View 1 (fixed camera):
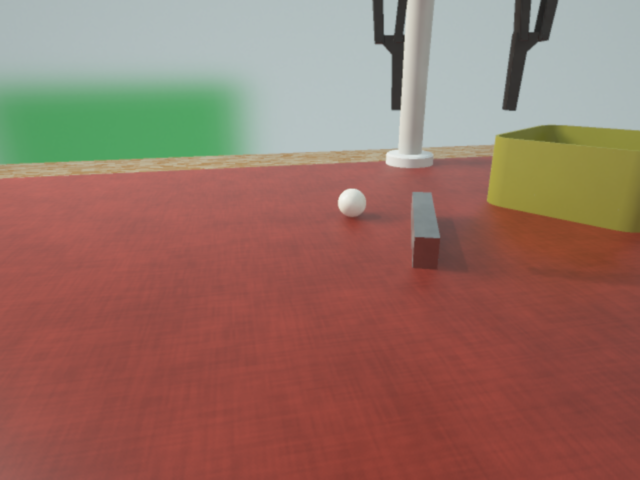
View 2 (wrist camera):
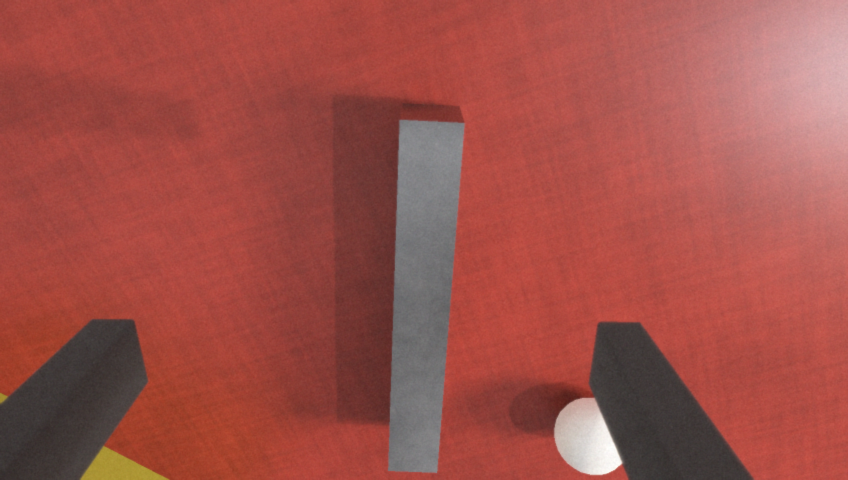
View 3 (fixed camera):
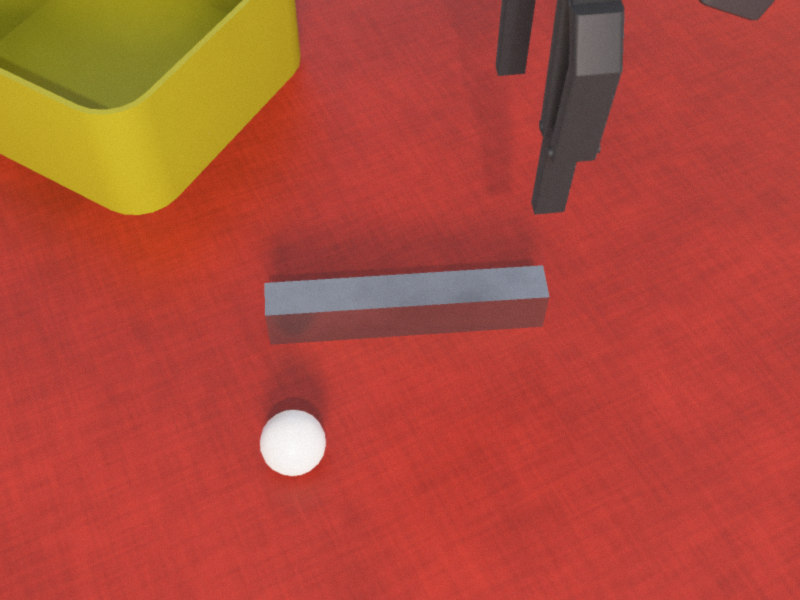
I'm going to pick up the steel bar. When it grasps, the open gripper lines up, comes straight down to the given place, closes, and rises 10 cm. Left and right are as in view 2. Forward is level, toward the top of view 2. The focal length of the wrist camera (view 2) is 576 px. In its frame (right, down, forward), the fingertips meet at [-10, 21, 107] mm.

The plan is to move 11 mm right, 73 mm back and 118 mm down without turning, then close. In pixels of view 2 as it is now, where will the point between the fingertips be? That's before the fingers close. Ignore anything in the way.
[425, 333]

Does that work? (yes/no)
yes

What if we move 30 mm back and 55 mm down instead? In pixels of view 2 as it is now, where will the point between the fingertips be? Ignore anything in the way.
[387, 329]

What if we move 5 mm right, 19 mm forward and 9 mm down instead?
[392, 242]

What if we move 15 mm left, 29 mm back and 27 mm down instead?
[321, 386]

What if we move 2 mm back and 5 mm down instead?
[370, 349]

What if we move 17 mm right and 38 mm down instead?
[451, 262]

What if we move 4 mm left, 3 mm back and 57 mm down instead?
[372, 243]

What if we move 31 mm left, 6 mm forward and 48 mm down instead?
[261, 226]
